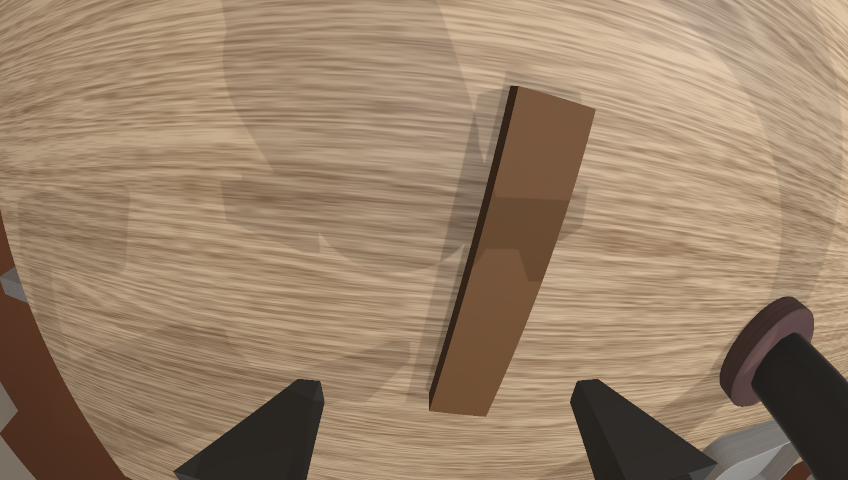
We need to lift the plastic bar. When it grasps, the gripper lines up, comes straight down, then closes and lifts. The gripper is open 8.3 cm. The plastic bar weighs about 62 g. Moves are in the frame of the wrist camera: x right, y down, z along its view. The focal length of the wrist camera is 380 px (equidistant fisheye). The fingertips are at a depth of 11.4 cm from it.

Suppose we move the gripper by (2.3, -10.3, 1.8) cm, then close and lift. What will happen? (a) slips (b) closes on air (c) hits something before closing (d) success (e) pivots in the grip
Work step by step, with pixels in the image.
Open fingertips: (396, 92) and (608, 107)
Their height above the table: 0.8 cm
Way in: clear.
The fingers overlap it by 0.6 cm from their tips.
Width at the pads: 3.1 cm
Once gripped, the pads press on it head-on.
Weight: about 62 g
Center of mass: (500, 281), 7.8 cm horizontally from the middle of where it's gripped
The pads can hold that.
Answer: d
